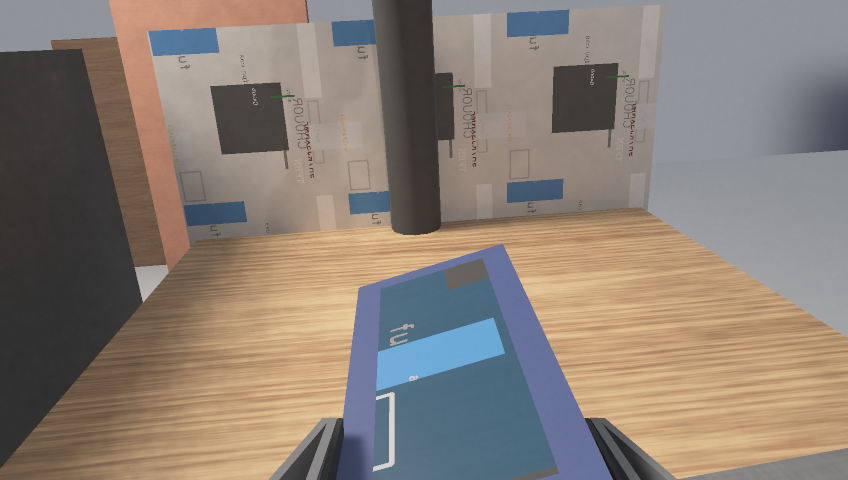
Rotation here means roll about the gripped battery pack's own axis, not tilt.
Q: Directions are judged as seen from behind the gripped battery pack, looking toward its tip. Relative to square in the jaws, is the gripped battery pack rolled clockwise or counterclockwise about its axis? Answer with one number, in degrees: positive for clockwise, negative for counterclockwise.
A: -17
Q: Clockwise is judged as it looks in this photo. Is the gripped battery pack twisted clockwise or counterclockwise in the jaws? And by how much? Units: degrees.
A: counterclockwise, 17 degrees
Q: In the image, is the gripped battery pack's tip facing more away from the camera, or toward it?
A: away
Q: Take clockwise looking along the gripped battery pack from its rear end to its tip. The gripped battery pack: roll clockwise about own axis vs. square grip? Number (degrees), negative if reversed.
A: -17
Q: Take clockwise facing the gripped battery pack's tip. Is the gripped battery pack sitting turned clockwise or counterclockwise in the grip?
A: clockwise
